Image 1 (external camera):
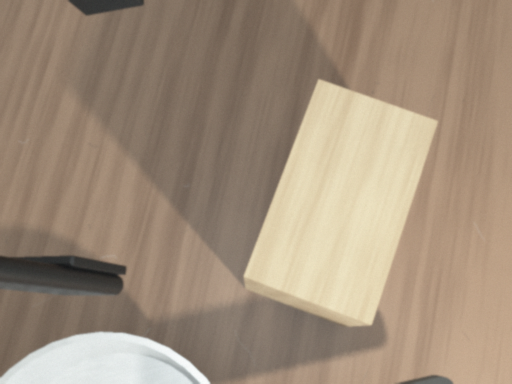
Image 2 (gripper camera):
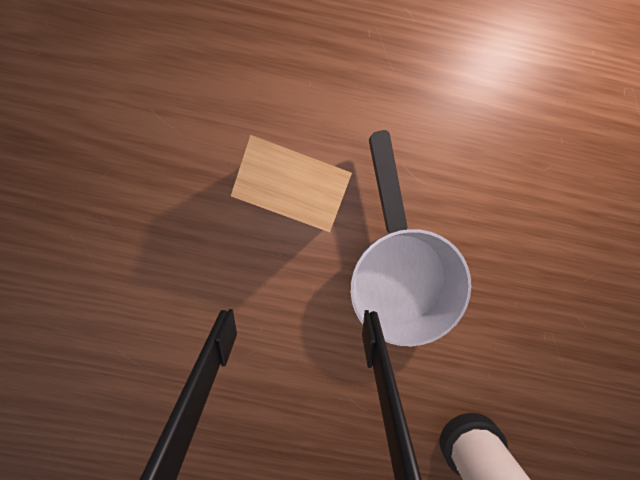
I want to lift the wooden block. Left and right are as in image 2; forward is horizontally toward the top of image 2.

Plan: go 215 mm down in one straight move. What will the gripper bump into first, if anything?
Nothing
